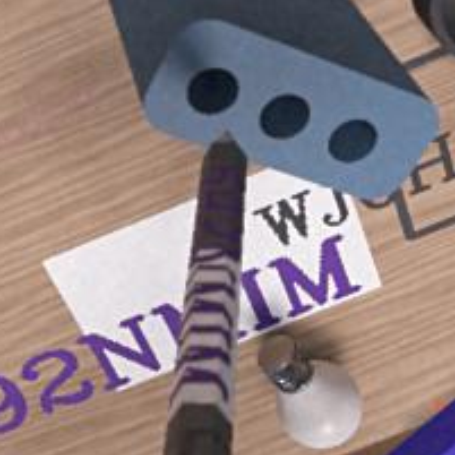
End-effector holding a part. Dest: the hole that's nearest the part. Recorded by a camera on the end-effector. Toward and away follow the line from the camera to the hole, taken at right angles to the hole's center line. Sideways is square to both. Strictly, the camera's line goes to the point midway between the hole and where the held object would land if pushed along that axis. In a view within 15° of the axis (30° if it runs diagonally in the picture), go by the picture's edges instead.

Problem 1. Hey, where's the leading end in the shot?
x=227, y=133
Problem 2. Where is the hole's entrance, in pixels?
x=212, y=91
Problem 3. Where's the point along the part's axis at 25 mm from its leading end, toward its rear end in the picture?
x=220, y=203
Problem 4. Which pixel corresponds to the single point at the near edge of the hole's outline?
x=203, y=70
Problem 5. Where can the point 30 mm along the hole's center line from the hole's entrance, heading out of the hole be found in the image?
x=252, y=181
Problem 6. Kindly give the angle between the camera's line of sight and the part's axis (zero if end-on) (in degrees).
27
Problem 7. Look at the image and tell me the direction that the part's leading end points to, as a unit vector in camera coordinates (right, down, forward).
[0.12, -0.45, 0.88]
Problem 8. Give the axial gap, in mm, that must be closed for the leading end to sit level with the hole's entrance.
7.6 mm
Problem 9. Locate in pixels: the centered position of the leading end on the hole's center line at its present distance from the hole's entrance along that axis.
x=221, y=112
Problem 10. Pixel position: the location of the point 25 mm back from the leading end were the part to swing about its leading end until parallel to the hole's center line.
x=262, y=212
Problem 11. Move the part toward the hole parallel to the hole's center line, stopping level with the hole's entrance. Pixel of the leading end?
x=218, y=112
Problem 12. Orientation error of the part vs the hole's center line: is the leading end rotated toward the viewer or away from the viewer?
away
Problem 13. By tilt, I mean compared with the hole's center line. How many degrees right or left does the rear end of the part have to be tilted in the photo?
13° right.
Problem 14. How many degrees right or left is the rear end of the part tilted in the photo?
13° left.
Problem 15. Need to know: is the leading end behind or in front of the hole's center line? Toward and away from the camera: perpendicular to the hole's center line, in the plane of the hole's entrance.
behind
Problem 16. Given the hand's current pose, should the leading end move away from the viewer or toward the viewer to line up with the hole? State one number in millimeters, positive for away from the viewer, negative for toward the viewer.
-4.8
